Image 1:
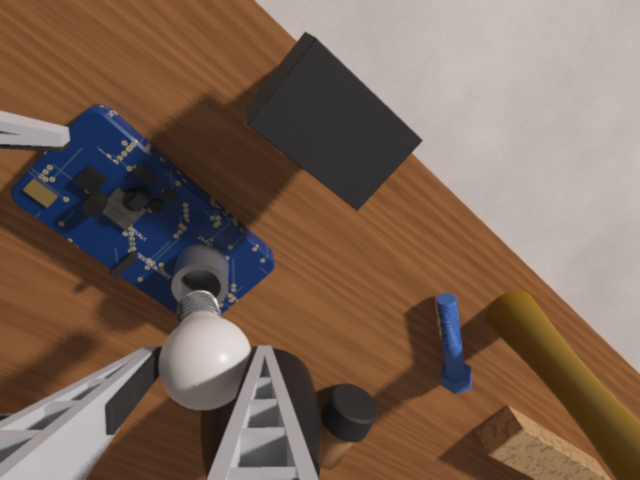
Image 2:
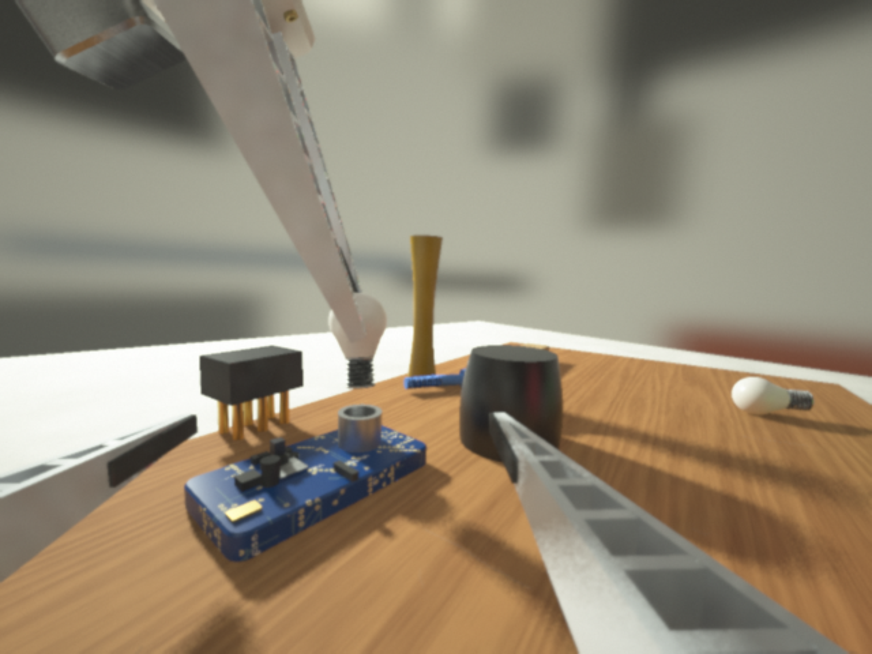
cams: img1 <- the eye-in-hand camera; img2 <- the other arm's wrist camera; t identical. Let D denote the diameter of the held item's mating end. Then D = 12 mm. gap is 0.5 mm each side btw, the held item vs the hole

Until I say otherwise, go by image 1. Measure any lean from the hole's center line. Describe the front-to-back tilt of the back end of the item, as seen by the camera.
Leaning toward the camera
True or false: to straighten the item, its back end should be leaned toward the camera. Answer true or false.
false
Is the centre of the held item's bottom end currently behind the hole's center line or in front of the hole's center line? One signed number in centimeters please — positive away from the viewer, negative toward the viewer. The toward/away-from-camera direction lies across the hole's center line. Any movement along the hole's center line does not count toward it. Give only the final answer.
0.0
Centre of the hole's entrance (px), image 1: (200, 287)
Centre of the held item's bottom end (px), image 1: (197, 306)
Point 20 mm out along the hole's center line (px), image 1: (195, 327)
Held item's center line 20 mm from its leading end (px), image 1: (204, 347)
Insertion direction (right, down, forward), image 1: [-0.16, -0.47, 0.87]
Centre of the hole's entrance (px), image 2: (360, 411)
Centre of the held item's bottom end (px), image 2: (360, 386)
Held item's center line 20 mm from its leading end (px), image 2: (358, 336)
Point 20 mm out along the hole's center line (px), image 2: (360, 362)
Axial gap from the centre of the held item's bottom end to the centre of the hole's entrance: 1.0 cm
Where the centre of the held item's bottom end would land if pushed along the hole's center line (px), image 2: (360, 411)
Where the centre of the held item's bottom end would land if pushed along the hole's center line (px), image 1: (199, 287)
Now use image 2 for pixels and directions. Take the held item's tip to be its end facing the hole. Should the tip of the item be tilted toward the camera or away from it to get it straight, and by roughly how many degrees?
Away from the camera, 9°
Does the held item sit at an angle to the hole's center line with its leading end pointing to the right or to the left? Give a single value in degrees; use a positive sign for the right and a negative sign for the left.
+3
